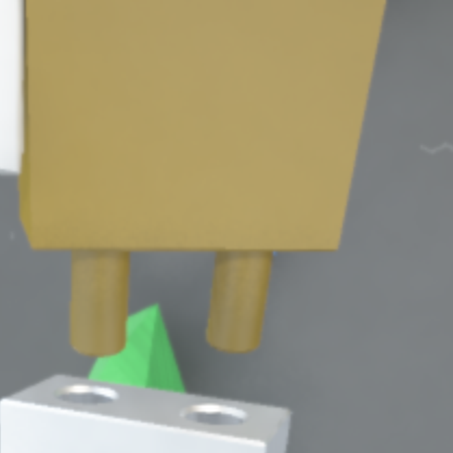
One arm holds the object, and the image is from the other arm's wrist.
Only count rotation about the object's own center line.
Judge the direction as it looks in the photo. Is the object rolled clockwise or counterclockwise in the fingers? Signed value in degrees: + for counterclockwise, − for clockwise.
-22
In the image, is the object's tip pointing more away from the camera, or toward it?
away
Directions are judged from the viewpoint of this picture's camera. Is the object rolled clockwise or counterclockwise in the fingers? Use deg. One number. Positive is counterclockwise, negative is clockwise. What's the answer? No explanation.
-22
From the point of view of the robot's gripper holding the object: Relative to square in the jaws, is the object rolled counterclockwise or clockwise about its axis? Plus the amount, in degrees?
clockwise, 22 deg
